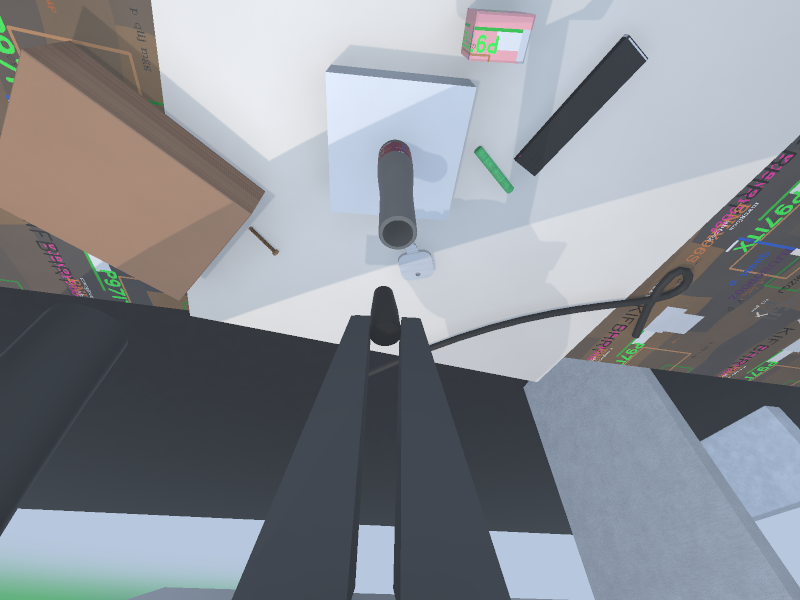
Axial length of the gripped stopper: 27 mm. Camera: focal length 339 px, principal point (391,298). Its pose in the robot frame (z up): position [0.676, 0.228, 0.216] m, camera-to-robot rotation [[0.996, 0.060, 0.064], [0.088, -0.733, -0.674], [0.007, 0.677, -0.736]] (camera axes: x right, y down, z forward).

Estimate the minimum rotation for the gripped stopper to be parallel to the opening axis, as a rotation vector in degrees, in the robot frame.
[5, -2, 0]

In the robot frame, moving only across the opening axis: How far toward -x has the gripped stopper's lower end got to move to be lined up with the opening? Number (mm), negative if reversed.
-3.4

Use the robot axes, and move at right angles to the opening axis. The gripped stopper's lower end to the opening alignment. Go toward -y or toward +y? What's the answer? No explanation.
+y

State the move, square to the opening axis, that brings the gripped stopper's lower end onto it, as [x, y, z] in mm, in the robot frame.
[3.4, 31.0, 0.0]

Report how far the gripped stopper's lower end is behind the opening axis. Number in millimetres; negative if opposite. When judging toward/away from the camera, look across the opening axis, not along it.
30.6

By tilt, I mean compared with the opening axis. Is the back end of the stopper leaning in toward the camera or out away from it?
toward

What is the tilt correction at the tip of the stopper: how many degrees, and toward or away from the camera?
5° toward the camera

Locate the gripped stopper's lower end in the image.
(383,293)

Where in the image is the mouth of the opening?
(397,233)

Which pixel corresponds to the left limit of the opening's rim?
(382,234)

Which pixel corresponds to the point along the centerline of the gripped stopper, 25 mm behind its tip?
(385,331)

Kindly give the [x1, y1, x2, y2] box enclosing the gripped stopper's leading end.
[373, 285, 393, 301]

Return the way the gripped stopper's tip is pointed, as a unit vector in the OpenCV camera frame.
[-0.05, -0.61, 0.79]

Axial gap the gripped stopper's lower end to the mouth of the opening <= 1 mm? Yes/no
yes

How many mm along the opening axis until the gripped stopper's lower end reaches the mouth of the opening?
0.6 mm

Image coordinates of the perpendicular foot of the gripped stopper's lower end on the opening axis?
(397,234)

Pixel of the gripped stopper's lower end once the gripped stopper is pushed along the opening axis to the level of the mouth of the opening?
(383,292)

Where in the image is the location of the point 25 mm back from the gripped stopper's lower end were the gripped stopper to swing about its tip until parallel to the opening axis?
(382,336)
